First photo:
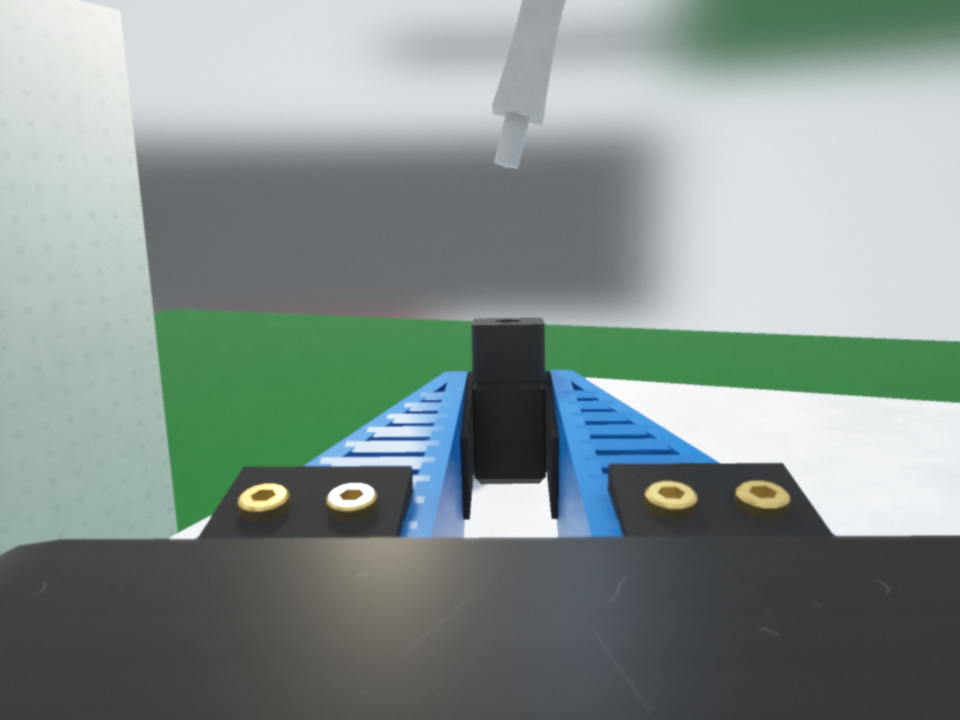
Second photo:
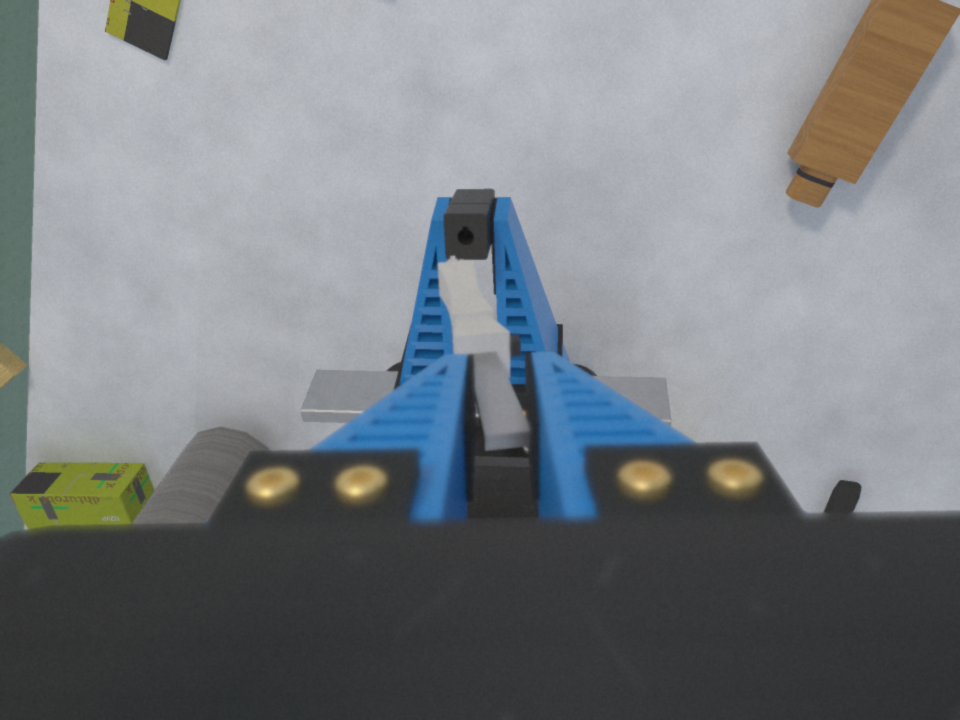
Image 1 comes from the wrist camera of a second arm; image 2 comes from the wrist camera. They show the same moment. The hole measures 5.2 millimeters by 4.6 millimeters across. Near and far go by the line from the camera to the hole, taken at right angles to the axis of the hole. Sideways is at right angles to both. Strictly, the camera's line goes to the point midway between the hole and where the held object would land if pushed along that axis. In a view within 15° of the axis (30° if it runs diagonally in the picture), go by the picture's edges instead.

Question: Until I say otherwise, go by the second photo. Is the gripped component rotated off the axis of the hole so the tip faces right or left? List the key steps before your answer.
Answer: Tip at (452, 265)
50 mm back along its center line: (482, 358)
If it were straight, that would be at (416, 360)
The difference has a component of 60.2 px right
At about 5.35 px/mm, that's 60.2 / 5.35 = 11.3 mm
Its rear end leans asin(11.3 / 50) = 13° that way, so its tip points left
Answer: left
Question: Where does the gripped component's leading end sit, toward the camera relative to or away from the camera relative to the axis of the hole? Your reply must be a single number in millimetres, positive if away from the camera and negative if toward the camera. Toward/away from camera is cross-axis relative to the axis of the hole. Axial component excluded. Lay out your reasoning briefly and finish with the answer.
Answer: The second photo: tip at (452, 265), hole at (465, 237)
The first photo: tip at (506, 165), hole at (508, 321)
Let g be the gap along the axis, d the offset away from the second photo's camera, and s the offset to the right in the second photo
s ≈ -0.4 mm
In the second photo it looks 7.6 mm out along the axis: 0.34 g + 0.94 d = 7.6
In the first photo it looks 25.5 mm out along the axis: 1.0 g - 0.08 d - 0.03 s = 25.5
Solving: g = 25.4 mm, d = -1.1 mm
Answer: -1.1
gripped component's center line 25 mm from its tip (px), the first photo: (542, 8)
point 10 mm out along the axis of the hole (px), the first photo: (507, 260)
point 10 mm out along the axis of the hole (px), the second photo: (461, 249)
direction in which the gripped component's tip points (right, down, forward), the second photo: [-0.14, -0.45, 0.88]
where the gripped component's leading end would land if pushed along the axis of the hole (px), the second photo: (465, 232)
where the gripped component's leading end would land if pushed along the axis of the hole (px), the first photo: (508, 320)
